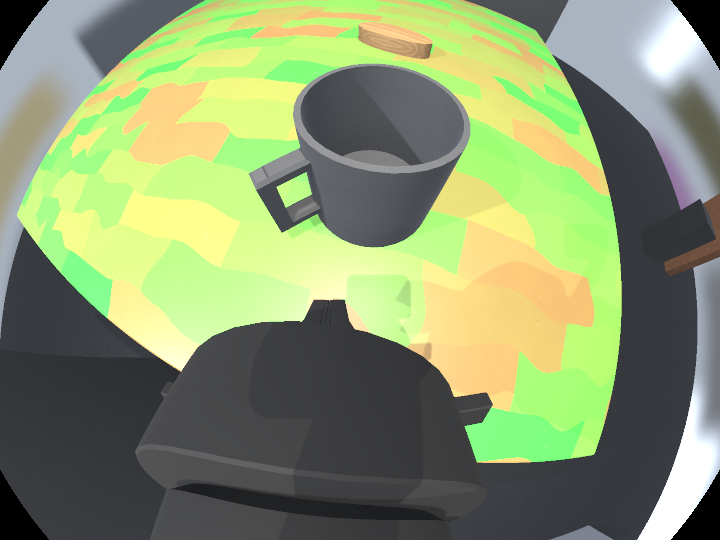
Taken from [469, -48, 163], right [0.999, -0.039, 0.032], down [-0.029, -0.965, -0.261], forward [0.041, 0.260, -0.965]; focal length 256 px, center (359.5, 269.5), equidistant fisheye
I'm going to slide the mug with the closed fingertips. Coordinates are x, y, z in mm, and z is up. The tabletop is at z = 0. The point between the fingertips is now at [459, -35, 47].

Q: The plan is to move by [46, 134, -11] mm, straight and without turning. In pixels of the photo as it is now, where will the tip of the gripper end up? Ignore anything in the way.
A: [396, 118]

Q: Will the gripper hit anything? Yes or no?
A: Yes

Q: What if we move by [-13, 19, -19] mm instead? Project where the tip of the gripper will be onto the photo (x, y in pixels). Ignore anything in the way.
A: [308, 280]

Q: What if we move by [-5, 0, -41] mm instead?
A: [327, 317]

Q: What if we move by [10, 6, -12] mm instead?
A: [350, 301]

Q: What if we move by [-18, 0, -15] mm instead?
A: [298, 314]
